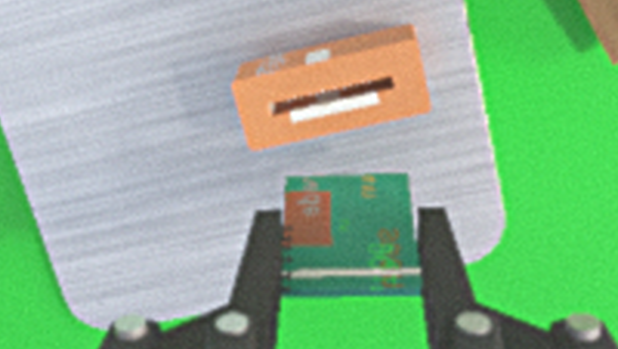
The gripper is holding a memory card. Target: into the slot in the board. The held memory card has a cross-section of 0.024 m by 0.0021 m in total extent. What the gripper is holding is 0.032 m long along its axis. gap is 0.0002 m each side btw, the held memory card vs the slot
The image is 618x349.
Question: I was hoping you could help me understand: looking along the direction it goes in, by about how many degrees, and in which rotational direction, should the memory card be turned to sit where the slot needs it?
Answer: 12° counterclockwise
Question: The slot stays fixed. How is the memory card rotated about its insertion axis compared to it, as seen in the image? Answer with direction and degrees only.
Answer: clockwise 12 degrees
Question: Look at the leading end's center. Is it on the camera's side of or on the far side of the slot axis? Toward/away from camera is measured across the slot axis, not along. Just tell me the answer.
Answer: far side
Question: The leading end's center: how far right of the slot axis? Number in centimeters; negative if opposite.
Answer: 0.39
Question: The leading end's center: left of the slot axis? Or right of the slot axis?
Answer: right
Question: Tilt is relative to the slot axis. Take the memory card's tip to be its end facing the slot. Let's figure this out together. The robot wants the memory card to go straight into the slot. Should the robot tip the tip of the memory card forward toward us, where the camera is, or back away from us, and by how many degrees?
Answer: Back away from us, 18 degrees.
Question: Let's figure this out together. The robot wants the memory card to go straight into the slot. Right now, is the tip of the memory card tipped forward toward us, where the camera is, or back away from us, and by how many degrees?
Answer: Forward toward us, 18 degrees.
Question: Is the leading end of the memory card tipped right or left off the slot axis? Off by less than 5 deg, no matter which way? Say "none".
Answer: none
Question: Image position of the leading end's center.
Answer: (346, 177)
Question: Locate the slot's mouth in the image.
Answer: (330, 96)
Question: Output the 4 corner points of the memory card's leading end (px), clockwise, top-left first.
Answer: (285, 175), (408, 171), (407, 180), (285, 183)
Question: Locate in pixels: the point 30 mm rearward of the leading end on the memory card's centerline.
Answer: (351, 285)
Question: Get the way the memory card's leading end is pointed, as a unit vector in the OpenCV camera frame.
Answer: [0.06, -0.63, 0.77]
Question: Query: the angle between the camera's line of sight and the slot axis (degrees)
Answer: 17 deg
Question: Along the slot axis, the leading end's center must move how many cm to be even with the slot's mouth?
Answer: 0.24 cm
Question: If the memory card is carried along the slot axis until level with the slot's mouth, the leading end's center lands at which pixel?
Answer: (346, 173)
